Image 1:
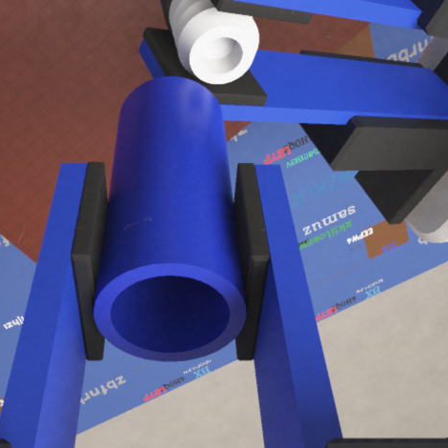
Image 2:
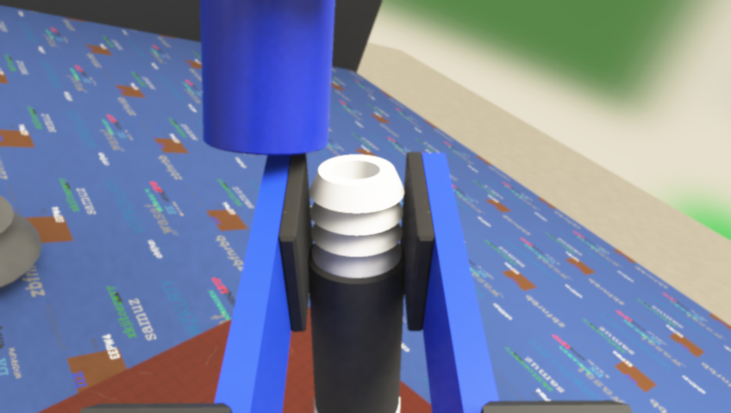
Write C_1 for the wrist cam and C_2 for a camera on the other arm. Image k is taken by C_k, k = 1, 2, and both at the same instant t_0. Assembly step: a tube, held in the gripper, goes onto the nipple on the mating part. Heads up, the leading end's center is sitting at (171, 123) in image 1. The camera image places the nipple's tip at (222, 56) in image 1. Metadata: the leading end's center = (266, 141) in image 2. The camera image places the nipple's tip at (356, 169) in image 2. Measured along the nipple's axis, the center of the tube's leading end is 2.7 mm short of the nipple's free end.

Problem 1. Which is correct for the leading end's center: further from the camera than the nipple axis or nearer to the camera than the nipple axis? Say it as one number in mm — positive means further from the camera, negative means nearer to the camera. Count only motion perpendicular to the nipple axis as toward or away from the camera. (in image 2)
+6.4
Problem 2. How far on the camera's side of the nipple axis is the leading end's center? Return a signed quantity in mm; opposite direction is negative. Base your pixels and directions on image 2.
-6.4
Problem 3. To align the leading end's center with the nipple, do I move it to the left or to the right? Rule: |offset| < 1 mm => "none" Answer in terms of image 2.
right
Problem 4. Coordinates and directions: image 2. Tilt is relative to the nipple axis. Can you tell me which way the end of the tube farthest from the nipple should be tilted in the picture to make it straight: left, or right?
Left
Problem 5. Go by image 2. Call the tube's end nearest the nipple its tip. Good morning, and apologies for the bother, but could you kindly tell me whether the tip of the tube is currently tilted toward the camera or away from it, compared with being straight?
Toward
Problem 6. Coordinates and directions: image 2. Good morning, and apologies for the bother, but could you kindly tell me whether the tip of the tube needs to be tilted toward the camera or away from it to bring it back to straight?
Away
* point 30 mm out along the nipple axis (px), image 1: (261, 169)
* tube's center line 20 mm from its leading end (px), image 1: (170, 188)
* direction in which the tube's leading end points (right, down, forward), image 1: [-0.01, -0.66, 0.75]
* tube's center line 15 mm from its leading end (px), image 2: (268, 46)
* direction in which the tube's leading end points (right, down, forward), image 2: [-0.07, 0.95, 0.30]
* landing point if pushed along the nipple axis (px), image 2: (267, 157)
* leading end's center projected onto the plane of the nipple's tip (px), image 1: (169, 114)
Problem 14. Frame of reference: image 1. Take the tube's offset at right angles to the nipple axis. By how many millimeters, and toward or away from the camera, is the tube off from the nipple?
9.3 mm away from the camera.
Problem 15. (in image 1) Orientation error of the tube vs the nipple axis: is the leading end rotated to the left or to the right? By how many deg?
6 degrees right
